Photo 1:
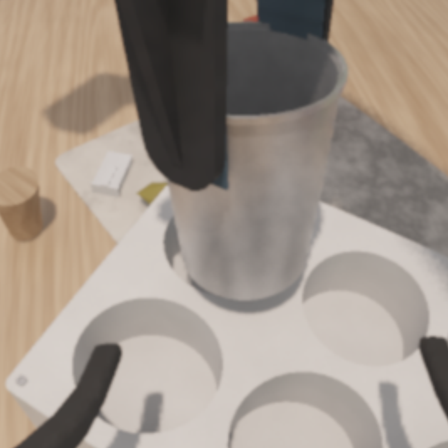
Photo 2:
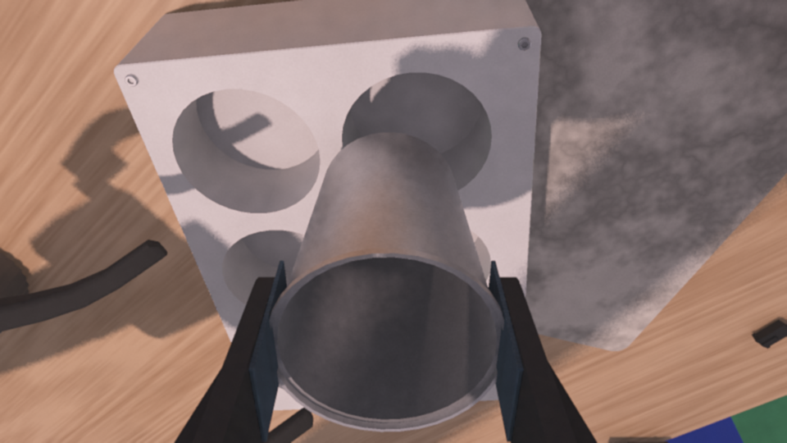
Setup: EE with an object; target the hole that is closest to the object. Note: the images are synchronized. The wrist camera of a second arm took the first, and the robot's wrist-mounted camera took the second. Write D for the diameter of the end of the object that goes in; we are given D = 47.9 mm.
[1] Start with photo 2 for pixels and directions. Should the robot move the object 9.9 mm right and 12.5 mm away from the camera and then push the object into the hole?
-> Not yet. That move goes the wrong way. Swing the object's back end 7 degrees away from the camera, pivoting on its tip. Shift the object 9.9 mm right and 12.5 mm toward the camera. Then slide it straight in.

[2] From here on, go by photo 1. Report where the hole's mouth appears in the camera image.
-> (228, 242)

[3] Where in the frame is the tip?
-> (244, 249)

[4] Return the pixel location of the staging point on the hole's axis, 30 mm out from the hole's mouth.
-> (234, 193)

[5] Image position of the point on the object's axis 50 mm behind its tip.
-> (245, 143)

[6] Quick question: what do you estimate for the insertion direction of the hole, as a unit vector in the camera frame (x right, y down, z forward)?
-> [-0.04, 0.66, 0.75]

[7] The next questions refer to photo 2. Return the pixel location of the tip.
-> (389, 194)

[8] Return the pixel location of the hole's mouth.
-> (416, 142)

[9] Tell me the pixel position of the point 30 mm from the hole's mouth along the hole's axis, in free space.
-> (418, 190)

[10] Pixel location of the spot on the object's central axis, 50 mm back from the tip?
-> (388, 278)

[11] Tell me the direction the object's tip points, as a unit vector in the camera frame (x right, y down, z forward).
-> [0.00, -0.53, 0.85]

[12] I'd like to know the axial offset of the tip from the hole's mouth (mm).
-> 15.0 mm

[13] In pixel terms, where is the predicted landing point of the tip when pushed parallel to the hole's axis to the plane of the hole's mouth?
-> (389, 170)

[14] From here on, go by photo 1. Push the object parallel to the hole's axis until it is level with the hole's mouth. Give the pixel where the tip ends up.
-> (240, 271)
